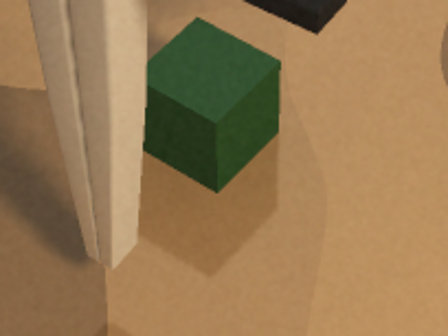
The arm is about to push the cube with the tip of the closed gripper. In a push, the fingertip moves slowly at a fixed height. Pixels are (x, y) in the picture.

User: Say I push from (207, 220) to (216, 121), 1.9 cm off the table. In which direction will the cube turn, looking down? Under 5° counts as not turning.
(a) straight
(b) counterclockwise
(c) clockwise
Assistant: b
